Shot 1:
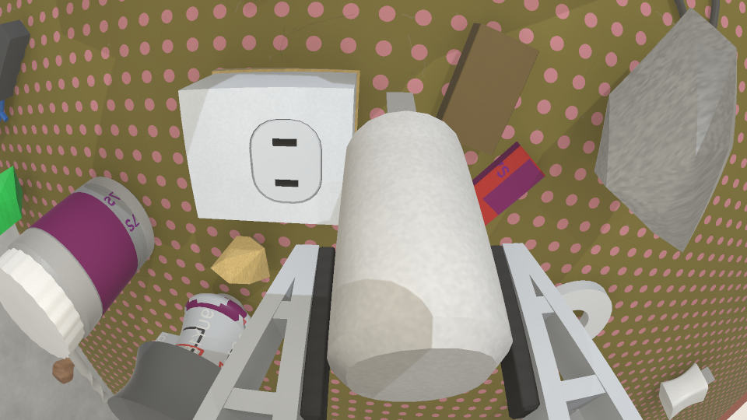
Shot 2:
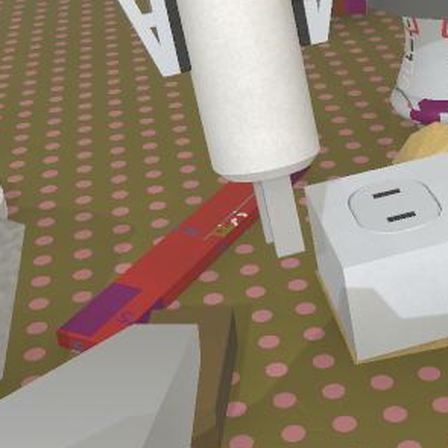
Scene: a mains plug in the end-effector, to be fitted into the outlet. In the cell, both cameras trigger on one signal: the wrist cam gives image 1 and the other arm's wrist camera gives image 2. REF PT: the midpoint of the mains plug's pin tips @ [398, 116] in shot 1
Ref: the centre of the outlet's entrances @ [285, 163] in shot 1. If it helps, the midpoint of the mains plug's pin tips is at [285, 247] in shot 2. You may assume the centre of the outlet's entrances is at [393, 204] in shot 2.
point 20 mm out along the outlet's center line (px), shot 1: [268, 196]
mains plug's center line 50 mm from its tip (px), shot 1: [413, 291]
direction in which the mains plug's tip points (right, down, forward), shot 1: [0.00, -0.70, 0.72]
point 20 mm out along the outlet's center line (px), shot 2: [385, 133]
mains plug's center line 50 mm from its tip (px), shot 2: [238, 29]
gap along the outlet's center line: 6.0 mm
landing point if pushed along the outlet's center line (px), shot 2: [289, 268]
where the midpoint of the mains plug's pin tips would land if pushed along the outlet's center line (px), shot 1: [396, 110]
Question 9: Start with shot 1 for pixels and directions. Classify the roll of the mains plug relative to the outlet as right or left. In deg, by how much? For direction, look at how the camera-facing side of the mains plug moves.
left, 3.7°
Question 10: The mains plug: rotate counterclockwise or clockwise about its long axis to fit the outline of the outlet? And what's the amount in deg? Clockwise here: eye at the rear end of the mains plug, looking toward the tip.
clockwise, 3.7°
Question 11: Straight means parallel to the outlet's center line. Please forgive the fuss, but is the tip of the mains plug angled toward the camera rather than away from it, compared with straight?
Yes
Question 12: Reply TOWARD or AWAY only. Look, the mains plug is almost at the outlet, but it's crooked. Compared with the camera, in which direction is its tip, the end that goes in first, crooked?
TOWARD
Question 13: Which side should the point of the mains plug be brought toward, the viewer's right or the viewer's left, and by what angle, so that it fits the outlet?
The viewer's right, 2.4°
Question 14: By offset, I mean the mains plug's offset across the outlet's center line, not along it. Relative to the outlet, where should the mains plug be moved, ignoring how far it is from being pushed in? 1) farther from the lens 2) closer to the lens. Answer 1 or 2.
1
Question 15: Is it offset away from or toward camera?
Toward
